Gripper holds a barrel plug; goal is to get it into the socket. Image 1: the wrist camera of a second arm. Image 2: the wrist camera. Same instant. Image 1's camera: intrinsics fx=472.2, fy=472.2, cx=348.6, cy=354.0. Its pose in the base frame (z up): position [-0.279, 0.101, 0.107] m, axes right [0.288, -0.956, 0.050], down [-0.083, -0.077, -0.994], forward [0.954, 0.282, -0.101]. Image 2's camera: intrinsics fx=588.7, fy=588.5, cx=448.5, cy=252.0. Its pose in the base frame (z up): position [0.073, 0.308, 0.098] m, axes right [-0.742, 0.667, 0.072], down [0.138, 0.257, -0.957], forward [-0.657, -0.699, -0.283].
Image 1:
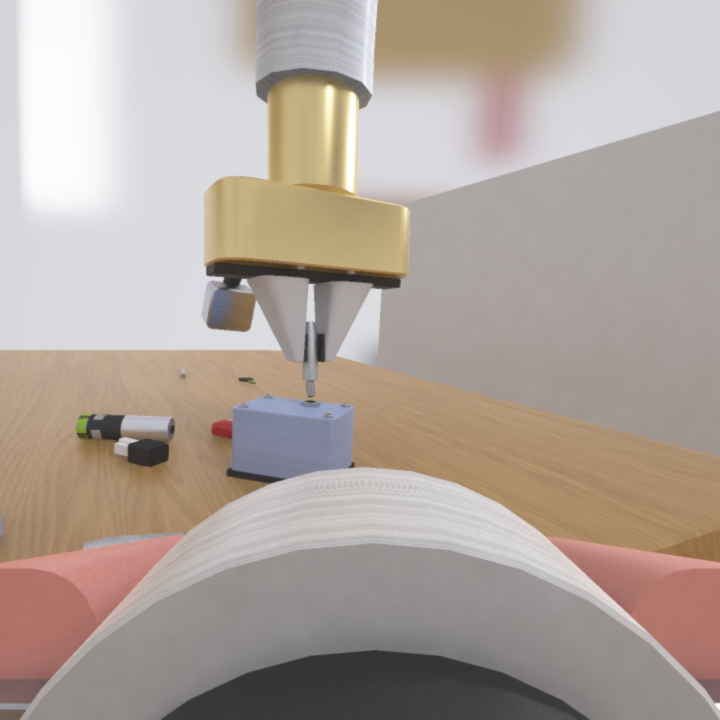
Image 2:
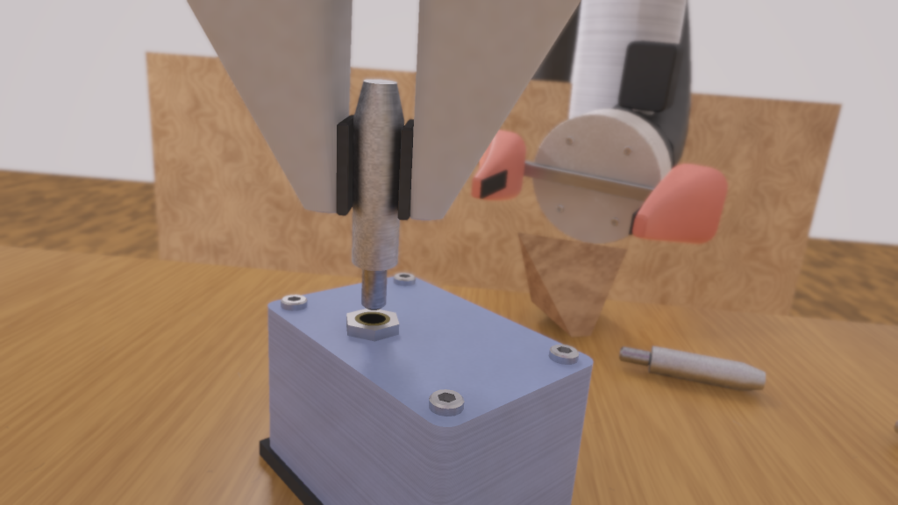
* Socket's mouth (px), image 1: (310, 401)
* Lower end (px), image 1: (310, 396)
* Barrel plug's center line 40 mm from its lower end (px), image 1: (309, 334)
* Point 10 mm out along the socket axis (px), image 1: (311, 386)
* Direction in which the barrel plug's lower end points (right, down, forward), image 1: [0.02, 1.00, 0.00]
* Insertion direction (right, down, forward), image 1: [-0.05, 0.99, 0.10]
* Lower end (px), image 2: (373, 306)
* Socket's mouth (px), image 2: (372, 318)
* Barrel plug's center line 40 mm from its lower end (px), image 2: (379, 125)
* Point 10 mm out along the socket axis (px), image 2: (374, 276)
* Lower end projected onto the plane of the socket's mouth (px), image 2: (373, 318)
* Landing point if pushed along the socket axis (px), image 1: (310, 401)
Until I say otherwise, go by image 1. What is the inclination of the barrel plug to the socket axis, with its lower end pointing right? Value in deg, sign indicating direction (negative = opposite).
3
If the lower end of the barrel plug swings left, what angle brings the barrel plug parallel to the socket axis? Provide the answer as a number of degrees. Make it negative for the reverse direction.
3
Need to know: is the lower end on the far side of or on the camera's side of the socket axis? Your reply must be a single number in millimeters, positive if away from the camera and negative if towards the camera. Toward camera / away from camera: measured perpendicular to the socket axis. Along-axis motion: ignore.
-0.1
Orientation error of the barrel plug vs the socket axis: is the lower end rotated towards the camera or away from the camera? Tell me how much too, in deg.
Towards, 6°
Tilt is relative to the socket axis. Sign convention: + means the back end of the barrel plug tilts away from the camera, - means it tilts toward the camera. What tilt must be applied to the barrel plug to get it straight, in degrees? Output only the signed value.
-6
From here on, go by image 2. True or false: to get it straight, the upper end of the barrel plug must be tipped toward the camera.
False
